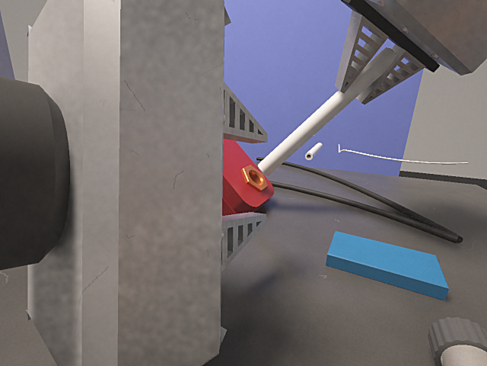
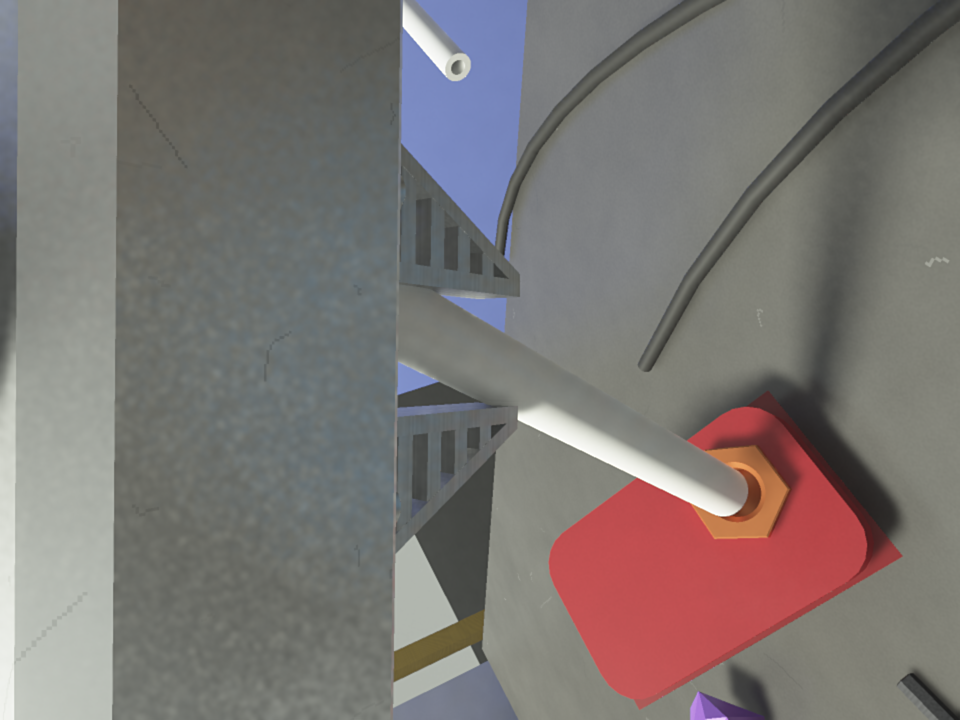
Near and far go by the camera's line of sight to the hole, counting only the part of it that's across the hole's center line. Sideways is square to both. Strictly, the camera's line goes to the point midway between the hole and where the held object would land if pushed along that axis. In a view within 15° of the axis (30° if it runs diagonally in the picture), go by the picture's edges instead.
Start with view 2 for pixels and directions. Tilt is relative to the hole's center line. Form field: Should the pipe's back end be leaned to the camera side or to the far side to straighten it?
The back end should be leaned 10.3° to the camera side.
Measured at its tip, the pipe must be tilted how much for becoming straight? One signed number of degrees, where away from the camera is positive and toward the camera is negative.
+10.3°
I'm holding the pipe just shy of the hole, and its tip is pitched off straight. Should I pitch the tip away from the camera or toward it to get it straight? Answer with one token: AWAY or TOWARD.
AWAY
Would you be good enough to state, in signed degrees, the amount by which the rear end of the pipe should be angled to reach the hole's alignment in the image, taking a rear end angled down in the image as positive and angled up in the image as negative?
+11.9°
